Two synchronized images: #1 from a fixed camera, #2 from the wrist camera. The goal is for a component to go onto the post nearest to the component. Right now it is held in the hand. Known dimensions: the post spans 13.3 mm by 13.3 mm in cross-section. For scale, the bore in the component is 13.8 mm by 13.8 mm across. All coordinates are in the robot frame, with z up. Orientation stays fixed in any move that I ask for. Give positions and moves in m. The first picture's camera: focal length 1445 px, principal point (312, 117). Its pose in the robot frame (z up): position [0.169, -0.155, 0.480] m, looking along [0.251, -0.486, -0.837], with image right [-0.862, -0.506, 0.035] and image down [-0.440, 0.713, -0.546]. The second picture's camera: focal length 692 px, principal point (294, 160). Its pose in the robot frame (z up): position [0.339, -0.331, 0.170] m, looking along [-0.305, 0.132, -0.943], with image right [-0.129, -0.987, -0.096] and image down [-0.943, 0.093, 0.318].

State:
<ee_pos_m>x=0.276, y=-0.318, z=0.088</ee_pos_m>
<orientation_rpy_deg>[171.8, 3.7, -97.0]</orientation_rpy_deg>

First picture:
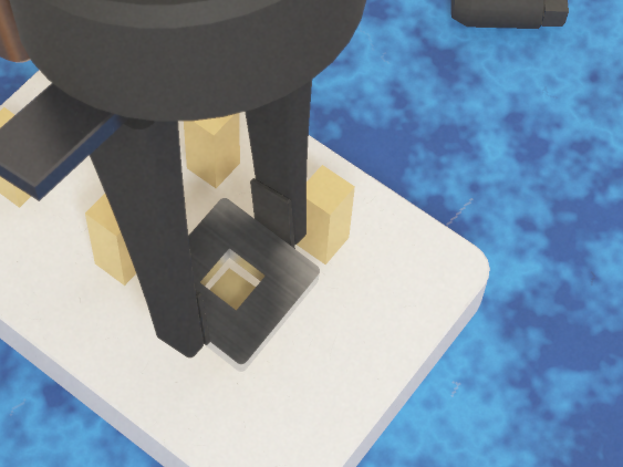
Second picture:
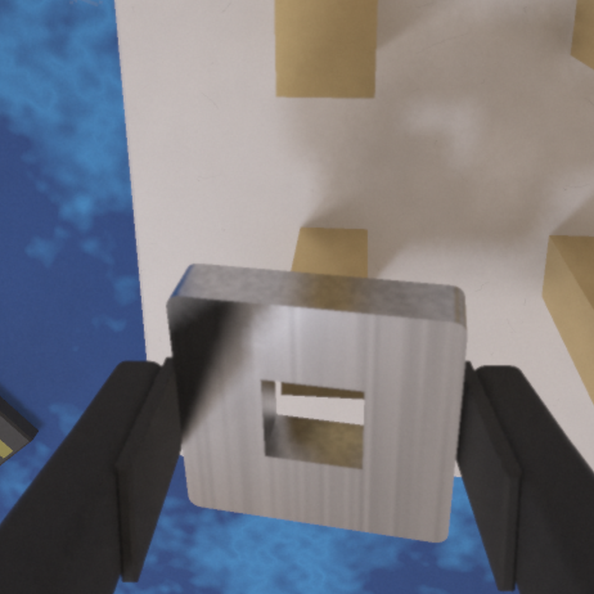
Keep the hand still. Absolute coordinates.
x=0.276, y=-0.318, z=0.088

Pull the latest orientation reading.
[171.8, 3.7, -97.0]
